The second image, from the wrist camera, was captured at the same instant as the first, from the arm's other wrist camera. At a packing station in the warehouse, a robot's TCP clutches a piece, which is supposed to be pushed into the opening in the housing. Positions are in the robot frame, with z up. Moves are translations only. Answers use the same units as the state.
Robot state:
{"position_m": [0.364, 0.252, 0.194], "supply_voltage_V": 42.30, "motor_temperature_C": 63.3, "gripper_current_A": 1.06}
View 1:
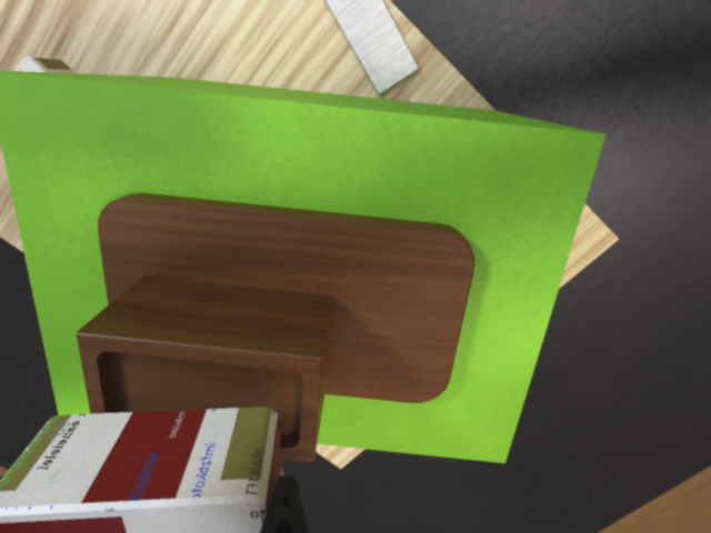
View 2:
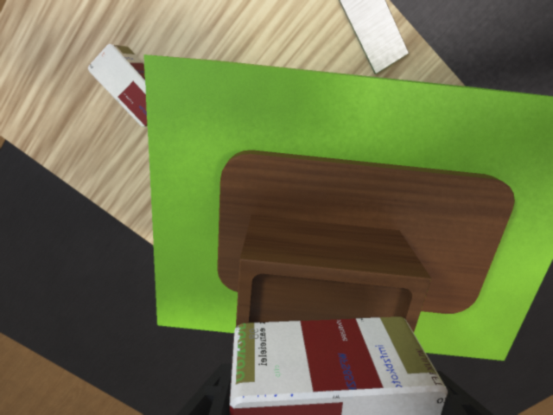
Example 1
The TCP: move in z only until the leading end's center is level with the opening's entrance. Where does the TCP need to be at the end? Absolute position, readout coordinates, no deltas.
[0.364, 0.252, 0.182]
